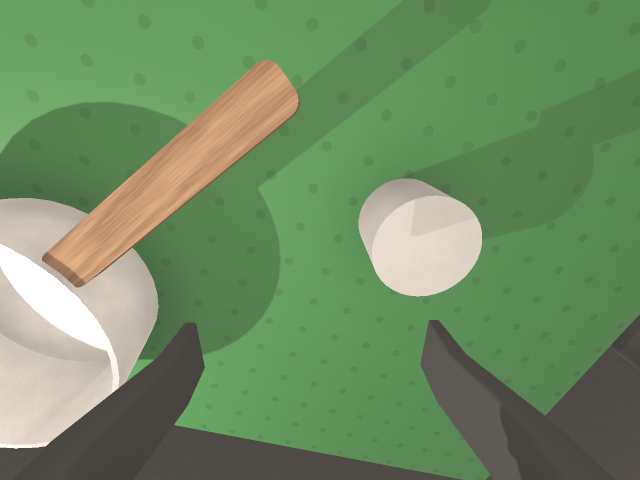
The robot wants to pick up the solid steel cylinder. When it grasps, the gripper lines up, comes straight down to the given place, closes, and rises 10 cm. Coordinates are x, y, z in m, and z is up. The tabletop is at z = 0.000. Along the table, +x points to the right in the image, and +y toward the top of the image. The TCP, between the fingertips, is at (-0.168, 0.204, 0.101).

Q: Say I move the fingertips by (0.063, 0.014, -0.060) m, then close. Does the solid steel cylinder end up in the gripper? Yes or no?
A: Yes

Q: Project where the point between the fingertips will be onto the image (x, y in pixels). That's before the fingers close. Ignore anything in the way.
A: (424, 245)

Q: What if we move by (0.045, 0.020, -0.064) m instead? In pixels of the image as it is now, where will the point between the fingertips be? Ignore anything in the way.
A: (391, 234)
